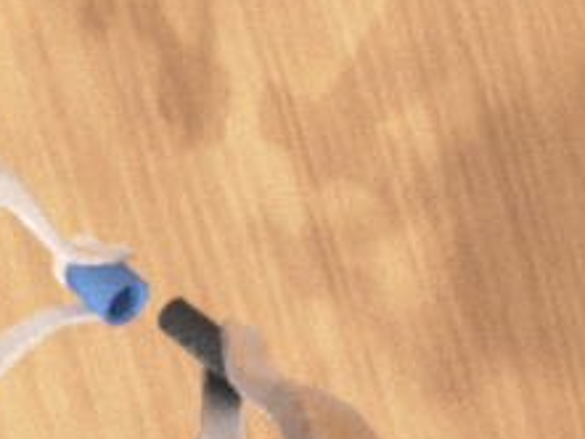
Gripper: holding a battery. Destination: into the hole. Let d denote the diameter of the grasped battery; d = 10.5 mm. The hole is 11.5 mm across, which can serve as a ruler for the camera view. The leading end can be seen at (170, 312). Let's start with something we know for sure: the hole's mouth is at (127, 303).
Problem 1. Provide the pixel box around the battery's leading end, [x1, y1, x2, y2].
[156, 296, 184, 328]
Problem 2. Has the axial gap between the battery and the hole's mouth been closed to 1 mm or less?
No
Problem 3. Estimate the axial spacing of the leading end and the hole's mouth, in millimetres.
13.7 mm
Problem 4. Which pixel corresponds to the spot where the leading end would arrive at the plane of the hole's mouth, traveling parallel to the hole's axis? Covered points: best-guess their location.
(137, 284)
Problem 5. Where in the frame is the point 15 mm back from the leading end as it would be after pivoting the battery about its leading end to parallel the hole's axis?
(208, 346)
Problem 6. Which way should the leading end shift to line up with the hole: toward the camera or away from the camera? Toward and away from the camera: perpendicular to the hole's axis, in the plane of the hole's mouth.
Away
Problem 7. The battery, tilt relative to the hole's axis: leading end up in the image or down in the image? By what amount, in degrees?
Down, 2.5 deg
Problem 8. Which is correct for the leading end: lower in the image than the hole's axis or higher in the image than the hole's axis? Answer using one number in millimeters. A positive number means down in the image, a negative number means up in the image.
-5.7
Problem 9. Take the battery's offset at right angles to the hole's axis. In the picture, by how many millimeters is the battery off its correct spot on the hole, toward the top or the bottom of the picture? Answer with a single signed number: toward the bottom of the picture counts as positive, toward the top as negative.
-5.7 mm
